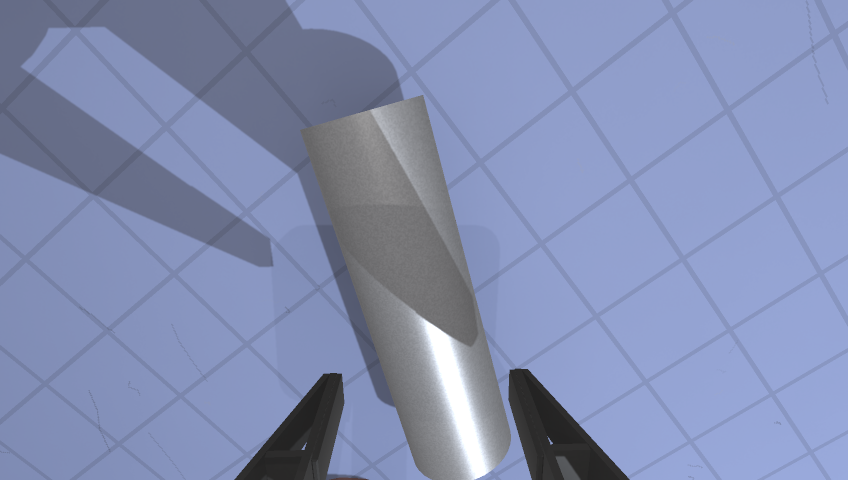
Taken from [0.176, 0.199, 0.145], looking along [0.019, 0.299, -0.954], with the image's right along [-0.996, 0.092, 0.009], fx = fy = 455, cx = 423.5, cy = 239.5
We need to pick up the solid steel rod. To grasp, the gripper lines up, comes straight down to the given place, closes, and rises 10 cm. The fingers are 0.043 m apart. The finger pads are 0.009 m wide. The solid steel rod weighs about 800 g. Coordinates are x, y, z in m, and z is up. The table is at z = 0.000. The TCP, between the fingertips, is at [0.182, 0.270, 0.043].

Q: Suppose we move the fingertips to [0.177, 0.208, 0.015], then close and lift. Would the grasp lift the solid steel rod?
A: No
